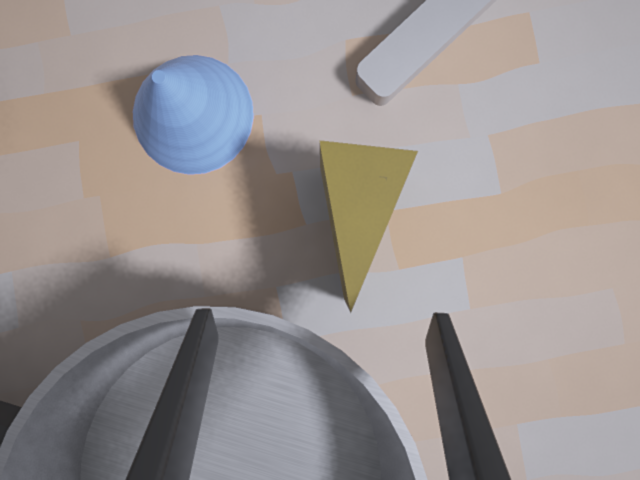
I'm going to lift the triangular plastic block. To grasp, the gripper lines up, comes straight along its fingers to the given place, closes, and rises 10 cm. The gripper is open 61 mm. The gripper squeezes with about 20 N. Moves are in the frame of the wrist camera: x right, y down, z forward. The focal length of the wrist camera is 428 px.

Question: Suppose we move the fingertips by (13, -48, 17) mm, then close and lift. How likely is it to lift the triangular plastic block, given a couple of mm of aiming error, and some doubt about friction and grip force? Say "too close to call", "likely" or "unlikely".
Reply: likely

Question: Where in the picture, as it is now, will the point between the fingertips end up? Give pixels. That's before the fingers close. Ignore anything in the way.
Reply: (362, 167)

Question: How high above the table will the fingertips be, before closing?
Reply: 36 mm

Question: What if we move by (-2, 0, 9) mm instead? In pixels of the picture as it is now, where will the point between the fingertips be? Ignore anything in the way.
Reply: (313, 319)
